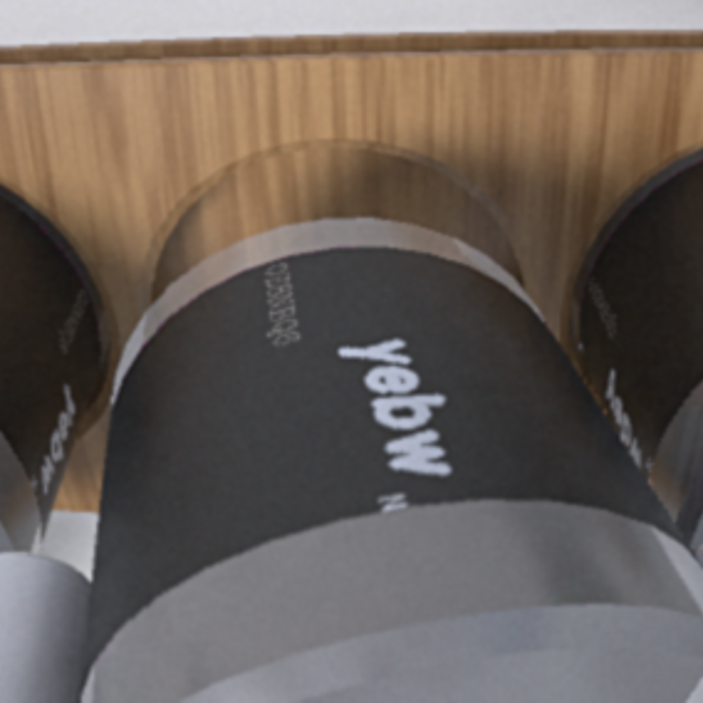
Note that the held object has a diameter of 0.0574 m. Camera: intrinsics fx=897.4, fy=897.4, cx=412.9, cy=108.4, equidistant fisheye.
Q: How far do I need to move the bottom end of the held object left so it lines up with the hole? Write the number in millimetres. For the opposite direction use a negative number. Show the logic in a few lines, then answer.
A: Leading end at (337, 411), hole at (338, 324)
Gap along the axis ≈ 28.6 mm
Pushed straight in, it lands at (337, 292)
Its miss has a component of 0.8 px left
Scale that way ≈ 6.34 px/mm
Offset = 0.8 / 6.34 = 0.1 mm
Answer: -0.1
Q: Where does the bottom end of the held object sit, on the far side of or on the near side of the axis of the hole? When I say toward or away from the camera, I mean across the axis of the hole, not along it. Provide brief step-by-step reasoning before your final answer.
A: Leading end at (337, 411), hole at (338, 324)
Gap along the axis ≈ 28.6 mm
Pushed straight in, it lands at (337, 292)
Its miss has a component of 31.8 px to the near side
Scale that way ≈ 5.23 px/mm
Offset = 31.8 / 5.23 = 6.1 mm
Answer: Near side
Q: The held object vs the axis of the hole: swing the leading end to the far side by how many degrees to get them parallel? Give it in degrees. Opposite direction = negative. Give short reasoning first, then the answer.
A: If it were straight, the held object would be seen about 40° from end-on
It's seen about 38° from end-on
Its back end leans 40 - 38 = 2° to the near side, so its leading end points to the far side
Answer: -2
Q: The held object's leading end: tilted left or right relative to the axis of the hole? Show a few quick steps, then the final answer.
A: Leading end at (337, 411)
30 mm back along its center line: (377, 580)
If it were straight, that would be at (340, 591)
The difference has a component of 37.3 px right
At about 9.74 px/mm, that's 37.3 / 9.74 = 3.8 mm
Its back end leans asin(3.8 / 30) = 7° that way, so its leading end points left
Answer: Left
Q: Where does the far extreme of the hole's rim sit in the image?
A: (339, 461)
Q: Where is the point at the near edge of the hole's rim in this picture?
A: (338, 151)
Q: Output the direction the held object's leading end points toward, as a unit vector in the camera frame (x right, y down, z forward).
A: [-0.20, -0.31, 0.93]
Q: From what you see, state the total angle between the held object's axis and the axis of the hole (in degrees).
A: 8
